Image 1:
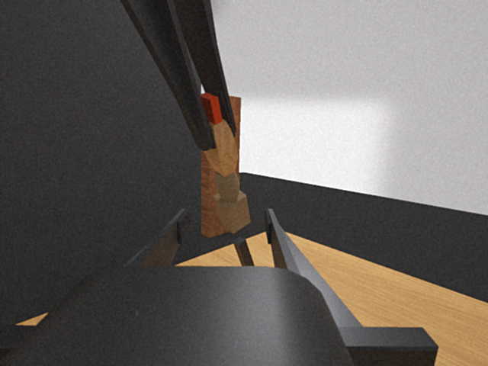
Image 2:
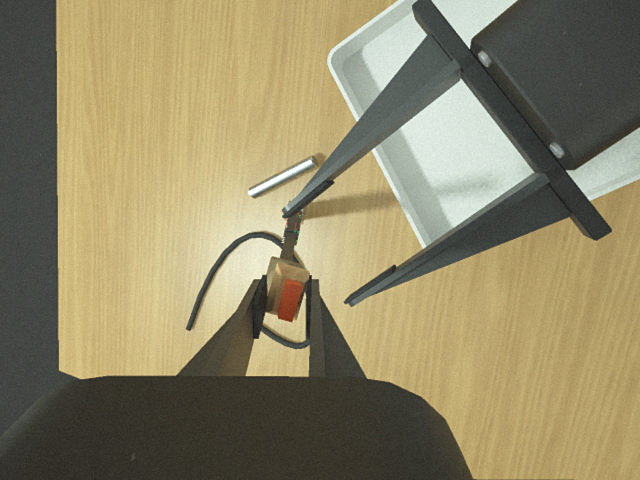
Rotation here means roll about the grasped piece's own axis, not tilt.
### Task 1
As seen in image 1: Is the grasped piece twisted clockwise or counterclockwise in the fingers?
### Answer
Clockwise
